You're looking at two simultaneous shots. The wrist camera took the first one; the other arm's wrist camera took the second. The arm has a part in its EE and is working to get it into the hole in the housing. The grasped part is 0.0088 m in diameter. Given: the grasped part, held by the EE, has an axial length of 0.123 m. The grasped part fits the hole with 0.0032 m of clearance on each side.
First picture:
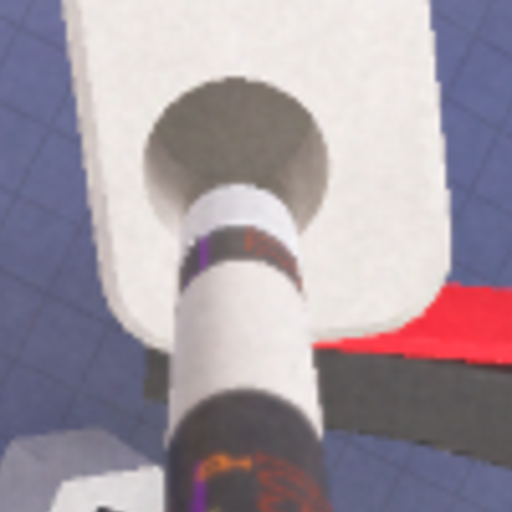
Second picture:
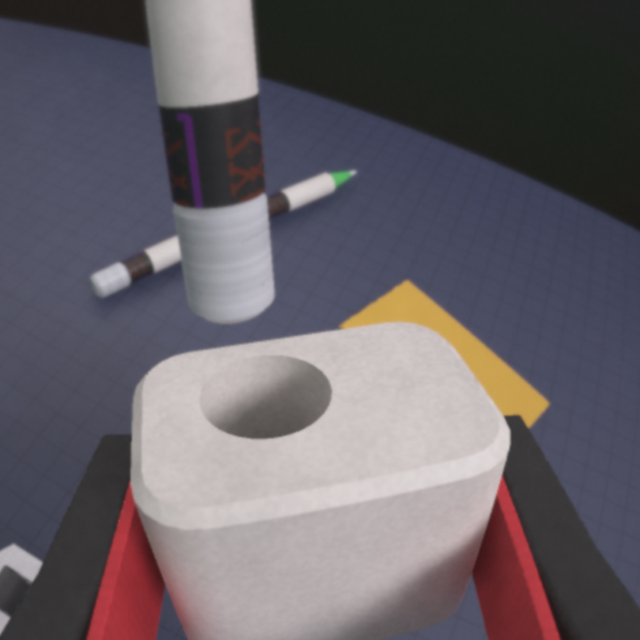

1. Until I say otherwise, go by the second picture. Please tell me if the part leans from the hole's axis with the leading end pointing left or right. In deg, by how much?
0°

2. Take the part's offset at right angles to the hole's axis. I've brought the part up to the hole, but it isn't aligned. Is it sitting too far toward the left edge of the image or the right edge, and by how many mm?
The left edge, 2.5 mm

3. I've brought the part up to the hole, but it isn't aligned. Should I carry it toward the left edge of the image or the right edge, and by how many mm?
The right edge, 2.5 mm
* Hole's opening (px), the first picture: [235, 169]
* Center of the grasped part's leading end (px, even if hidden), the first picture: [237, 238]
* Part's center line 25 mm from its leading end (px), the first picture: [241, 341]
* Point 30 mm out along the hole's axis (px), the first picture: [241, 272]
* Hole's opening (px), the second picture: [265, 393]
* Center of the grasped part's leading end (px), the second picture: [232, 305]
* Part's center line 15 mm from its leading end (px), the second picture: [215, 164]
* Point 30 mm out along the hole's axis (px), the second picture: [241, 129]
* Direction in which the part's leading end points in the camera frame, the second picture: [0.07, 0.83, 0.55]
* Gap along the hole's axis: 11.8 mm
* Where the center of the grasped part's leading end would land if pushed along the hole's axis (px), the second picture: [243, 395]
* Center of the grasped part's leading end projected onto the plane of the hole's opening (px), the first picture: [235, 200]

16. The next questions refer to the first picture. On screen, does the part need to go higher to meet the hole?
Yes
